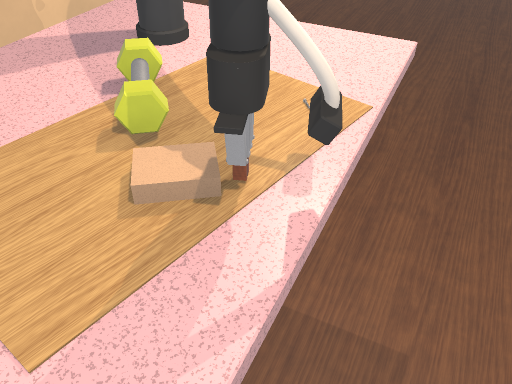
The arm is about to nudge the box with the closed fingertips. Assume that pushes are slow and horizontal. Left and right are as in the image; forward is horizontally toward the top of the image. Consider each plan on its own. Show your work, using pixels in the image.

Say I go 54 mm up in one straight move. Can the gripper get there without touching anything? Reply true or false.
Path of the gripper's tip: [241, 175] to [240, 131]
Height above the table: 4 mm to 58 mm
Nothing is in the way.
Answer: true

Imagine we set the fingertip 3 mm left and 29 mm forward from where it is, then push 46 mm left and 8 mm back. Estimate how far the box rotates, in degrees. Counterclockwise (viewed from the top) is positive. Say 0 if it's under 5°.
Center of mass: [176, 171]
Path: [239, 159] to [196, 163]
Looking along the push, its line passes 22 mm right of the center of mass.
Pushing on the right turns it counterclockwise.
Answer: 11

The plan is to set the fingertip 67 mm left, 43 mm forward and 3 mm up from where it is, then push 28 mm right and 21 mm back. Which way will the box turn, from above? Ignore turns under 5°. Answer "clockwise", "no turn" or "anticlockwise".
Center of mass: [176, 171]
Path: [181, 149] to [205, 160]
Looking along the push, its line passes 38 mm left of the center of mass.
Pushing on the left turns it clockwise.
Answer: clockwise

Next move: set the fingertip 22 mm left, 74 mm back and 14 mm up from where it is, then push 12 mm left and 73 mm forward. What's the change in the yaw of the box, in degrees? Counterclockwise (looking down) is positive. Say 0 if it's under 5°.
Center of mass: [176, 171]
Path: [214, 211] to [207, 164]
Looking along the push, its line passes 33 mm right of the center of mass.
Pushing on the right turns it counterclockwise.
Answer: 35
